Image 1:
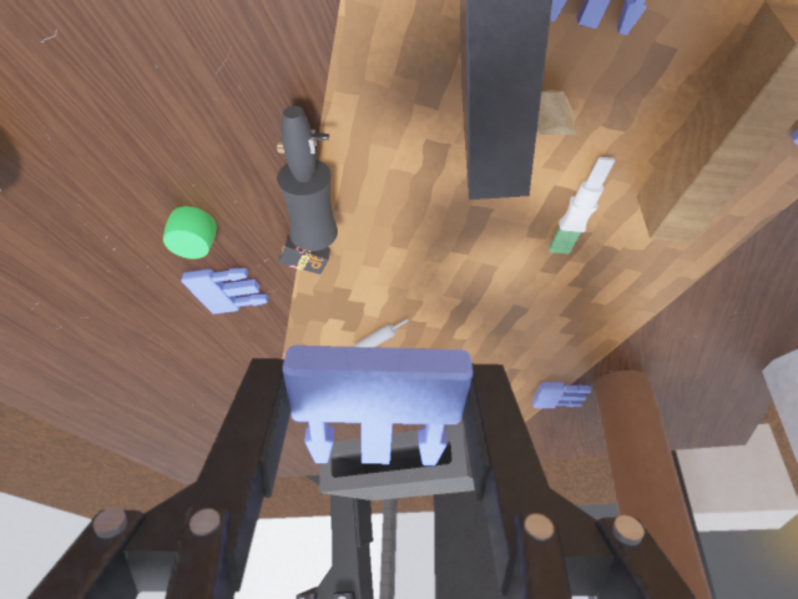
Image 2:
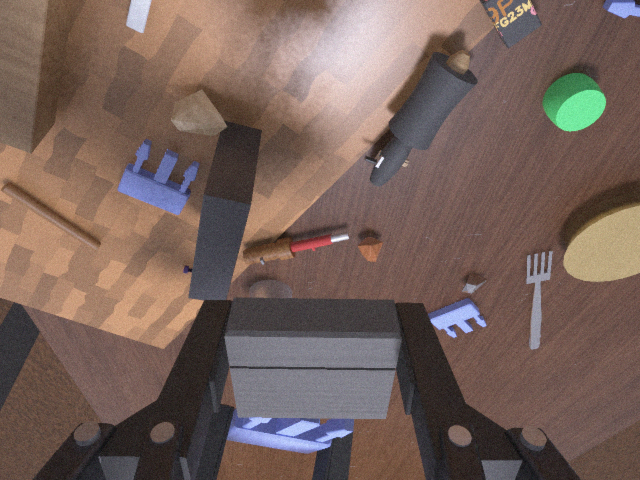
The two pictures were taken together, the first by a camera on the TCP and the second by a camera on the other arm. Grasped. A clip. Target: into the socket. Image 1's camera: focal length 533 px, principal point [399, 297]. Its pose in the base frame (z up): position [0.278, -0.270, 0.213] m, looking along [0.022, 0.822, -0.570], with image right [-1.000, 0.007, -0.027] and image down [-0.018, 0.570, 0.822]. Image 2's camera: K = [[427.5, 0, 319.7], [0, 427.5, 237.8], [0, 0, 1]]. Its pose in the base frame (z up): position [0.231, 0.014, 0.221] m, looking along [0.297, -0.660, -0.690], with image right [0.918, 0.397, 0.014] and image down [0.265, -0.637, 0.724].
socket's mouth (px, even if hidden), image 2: [312, 397]
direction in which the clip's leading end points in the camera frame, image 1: [-0.05, 0.69, 0.72]
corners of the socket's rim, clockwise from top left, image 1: [330, 455], [450, 438], [452, 463], [330, 478]
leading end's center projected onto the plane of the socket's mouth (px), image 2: [311, 398]
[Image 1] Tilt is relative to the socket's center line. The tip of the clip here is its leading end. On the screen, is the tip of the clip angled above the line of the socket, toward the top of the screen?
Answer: No
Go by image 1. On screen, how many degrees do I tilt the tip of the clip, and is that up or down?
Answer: 26°, up
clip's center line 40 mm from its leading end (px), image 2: [269, 434]
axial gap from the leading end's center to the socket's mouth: 10.1 mm
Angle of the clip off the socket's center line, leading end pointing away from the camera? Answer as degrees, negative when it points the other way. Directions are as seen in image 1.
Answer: 18
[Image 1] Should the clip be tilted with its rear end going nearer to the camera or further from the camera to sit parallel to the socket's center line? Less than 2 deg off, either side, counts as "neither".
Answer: further
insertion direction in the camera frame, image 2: [0.02, -0.81, -0.59]
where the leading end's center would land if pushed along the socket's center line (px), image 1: [390, 459]
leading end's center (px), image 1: [375, 454]
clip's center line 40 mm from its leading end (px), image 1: [378, 371]
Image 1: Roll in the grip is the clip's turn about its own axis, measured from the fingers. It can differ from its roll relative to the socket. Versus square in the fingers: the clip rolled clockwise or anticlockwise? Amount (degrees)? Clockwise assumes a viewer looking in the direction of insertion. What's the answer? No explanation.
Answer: 0 deg
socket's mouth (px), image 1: [388, 459]
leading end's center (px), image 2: [311, 415]
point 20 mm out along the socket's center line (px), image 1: [358, 449]
